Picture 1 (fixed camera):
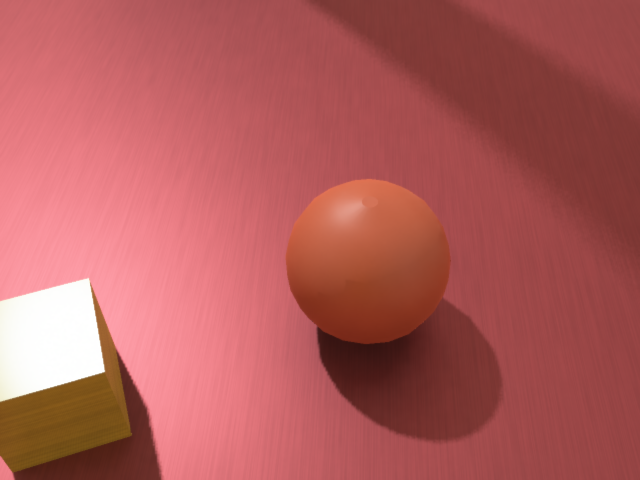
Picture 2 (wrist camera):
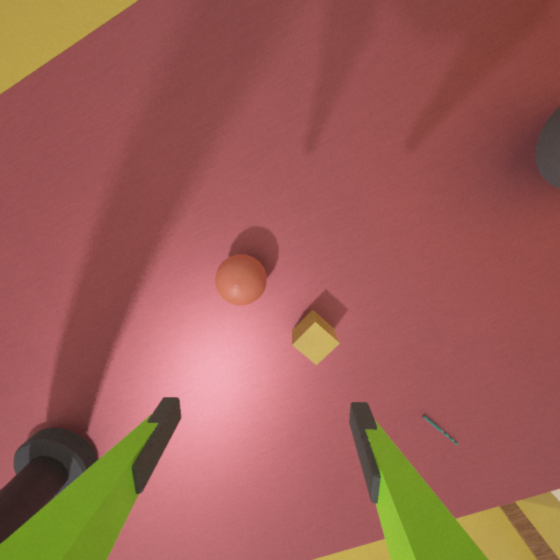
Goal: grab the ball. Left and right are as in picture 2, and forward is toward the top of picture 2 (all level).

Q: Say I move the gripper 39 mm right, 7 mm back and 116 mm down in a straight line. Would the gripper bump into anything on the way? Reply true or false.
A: false
